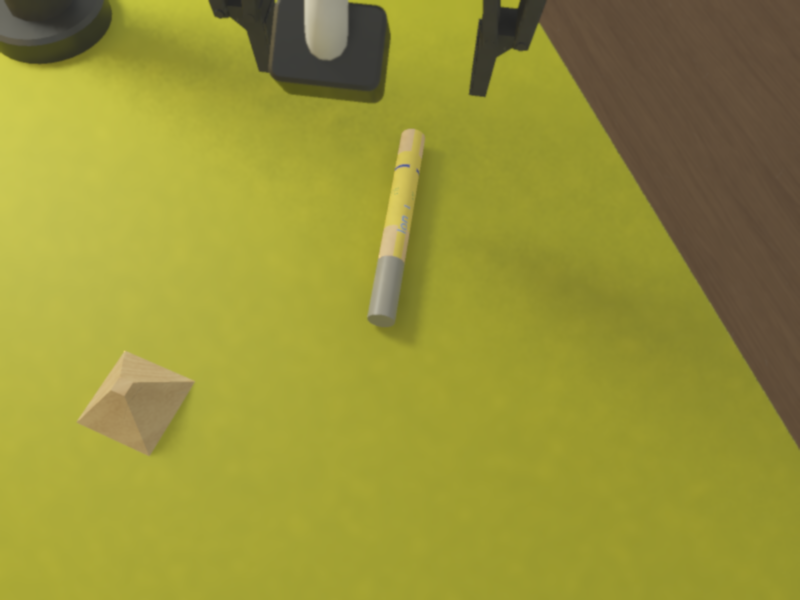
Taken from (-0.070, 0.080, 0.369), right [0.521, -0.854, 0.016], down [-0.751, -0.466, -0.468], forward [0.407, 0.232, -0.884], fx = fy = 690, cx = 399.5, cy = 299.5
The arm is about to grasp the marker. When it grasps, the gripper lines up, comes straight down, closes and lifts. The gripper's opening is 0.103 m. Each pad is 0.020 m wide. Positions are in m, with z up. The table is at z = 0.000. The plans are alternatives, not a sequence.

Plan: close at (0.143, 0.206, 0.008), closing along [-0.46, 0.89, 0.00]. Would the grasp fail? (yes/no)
no

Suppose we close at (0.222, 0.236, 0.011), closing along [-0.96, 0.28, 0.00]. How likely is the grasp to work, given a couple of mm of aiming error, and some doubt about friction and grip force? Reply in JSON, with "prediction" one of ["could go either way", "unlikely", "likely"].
{"prediction": "unlikely"}

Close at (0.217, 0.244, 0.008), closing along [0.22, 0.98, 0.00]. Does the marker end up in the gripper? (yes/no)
no

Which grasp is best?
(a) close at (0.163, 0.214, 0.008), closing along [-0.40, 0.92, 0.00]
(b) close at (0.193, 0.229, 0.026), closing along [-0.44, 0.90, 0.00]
(a)

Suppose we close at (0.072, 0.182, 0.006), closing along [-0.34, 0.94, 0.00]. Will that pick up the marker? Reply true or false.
true

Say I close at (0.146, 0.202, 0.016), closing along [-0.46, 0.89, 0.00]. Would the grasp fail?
Yes.

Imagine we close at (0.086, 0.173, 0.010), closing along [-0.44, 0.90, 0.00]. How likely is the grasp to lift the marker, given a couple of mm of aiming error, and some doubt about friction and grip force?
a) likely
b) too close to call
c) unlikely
b
